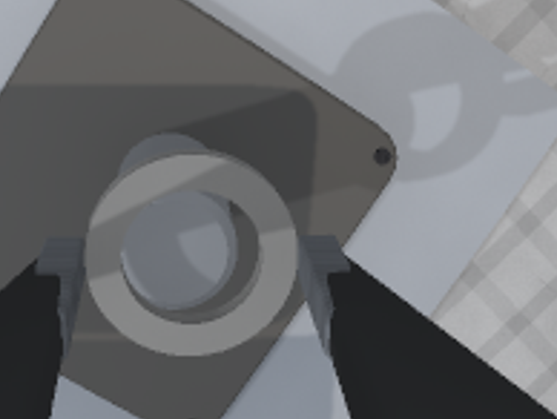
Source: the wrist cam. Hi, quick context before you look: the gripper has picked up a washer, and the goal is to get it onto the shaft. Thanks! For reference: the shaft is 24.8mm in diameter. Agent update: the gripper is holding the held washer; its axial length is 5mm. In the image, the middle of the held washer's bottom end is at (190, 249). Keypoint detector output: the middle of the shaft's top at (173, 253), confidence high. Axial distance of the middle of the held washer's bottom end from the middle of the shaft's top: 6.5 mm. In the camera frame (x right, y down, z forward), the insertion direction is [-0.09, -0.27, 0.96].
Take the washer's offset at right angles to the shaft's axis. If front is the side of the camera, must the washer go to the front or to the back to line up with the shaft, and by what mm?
To the back, 2.7 mm.
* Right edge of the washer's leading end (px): (293, 241)
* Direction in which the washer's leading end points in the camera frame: [-0.13, -0.26, 0.96]
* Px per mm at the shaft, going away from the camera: 5.0
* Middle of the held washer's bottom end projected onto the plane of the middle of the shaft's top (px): (189, 238)
